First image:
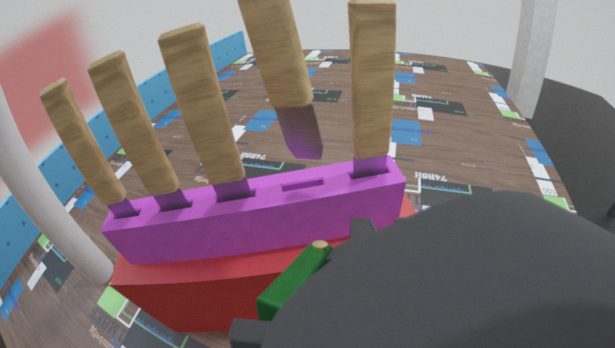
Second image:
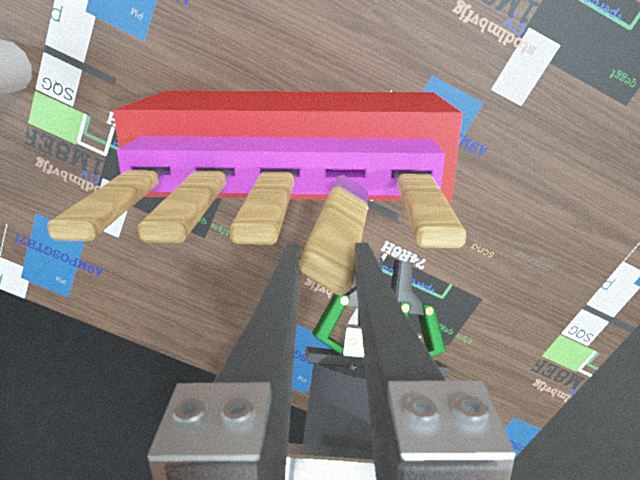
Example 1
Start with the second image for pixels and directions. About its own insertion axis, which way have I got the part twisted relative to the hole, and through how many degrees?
Clockwise, through 29.5 degrees.

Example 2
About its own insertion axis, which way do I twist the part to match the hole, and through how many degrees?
Counterclockwise, through 29.5 degrees.

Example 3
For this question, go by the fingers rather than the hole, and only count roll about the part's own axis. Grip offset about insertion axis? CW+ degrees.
+30.6°

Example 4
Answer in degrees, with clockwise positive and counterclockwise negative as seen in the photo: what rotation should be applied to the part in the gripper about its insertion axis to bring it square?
-30.6°

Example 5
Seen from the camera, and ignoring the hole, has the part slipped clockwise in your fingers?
Yes

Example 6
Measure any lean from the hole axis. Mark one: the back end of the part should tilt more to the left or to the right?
right

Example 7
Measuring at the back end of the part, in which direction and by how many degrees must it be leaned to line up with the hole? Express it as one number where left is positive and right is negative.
-6.7°

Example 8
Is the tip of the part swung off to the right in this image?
Yes.

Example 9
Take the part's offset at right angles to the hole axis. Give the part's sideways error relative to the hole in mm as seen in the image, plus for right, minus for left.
+5.1 mm

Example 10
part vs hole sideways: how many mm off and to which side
5.1 mm, right
